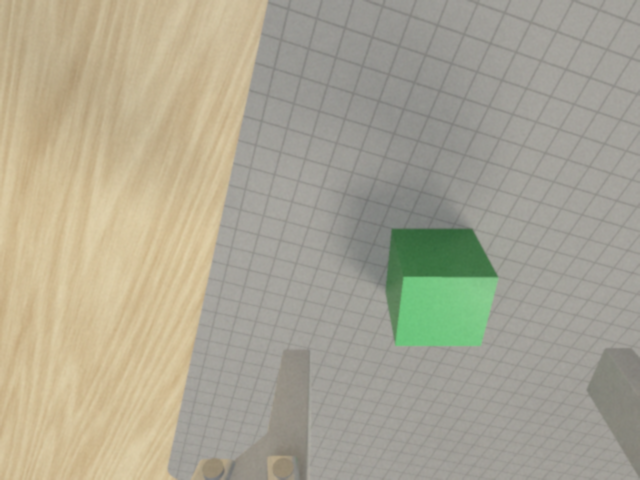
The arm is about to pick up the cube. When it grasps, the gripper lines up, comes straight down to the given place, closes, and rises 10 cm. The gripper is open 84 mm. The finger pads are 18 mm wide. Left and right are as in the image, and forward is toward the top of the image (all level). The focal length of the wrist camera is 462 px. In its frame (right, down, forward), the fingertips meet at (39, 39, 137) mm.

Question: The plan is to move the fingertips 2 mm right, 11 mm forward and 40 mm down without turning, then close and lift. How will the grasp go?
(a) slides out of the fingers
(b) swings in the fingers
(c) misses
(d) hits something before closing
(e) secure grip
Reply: e

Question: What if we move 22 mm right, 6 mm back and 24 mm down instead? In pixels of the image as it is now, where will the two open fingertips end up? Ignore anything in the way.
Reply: (376, 329) and (618, 328)

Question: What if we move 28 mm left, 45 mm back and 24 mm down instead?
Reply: (242, 403) and (457, 402)

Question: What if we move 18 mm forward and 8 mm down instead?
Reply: (310, 307) and (600, 305)

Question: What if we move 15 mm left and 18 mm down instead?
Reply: (267, 329) and (522, 327)

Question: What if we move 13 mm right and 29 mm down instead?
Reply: (350, 308) and (592, 306)
